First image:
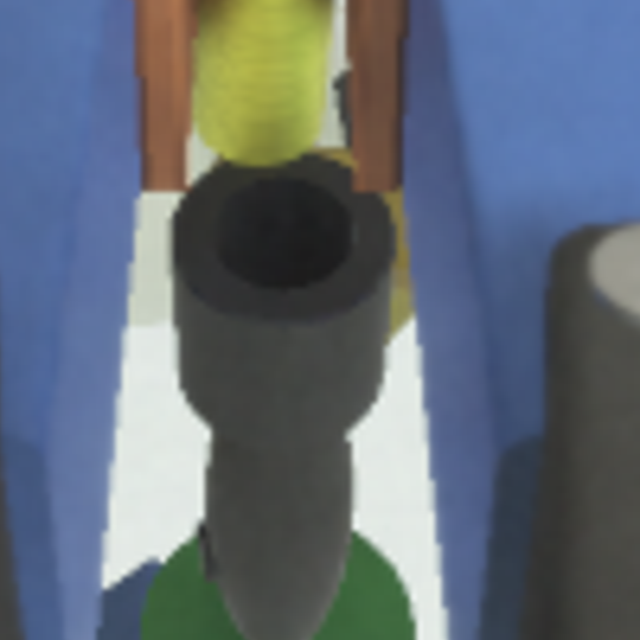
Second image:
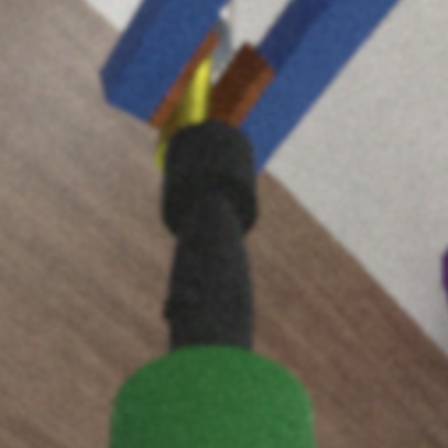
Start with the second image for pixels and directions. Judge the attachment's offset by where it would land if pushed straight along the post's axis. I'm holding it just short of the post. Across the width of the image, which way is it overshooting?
To the right.
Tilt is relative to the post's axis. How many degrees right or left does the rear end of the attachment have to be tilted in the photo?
2° left.
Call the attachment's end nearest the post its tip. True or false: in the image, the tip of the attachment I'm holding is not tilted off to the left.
False
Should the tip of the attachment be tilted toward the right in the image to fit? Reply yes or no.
yes
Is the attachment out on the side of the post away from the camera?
No
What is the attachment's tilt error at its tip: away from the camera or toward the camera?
The tip is off by 2° toward the camera.
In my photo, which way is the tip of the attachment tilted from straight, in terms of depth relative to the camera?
Toward the camera
